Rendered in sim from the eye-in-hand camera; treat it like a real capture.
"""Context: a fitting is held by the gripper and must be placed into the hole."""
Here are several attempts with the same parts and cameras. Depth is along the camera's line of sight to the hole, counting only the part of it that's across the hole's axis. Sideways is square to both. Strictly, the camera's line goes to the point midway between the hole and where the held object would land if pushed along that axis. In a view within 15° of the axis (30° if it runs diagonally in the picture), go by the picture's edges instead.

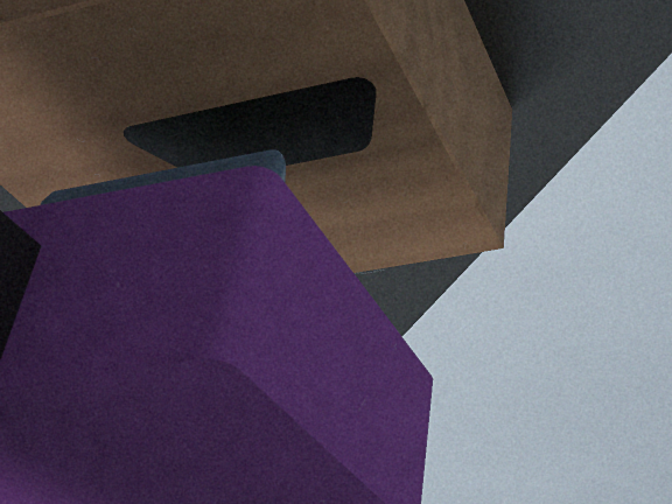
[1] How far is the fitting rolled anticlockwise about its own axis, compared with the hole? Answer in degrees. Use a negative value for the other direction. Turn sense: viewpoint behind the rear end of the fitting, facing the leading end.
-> -1

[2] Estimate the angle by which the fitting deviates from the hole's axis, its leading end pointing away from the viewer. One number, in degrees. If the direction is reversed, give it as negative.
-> 0

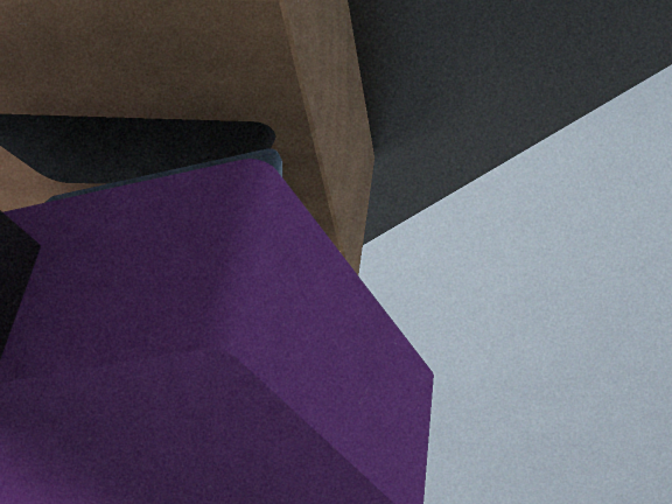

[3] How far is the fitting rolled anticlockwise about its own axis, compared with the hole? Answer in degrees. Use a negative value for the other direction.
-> 18

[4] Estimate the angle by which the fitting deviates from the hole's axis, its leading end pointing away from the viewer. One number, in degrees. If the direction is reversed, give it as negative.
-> 0

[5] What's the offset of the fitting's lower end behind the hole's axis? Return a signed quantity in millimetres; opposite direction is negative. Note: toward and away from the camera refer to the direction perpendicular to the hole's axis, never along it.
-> 1

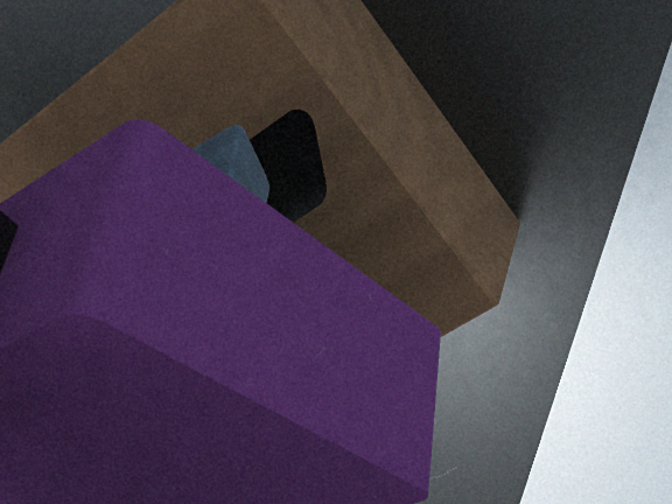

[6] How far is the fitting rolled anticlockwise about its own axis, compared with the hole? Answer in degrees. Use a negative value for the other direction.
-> -1
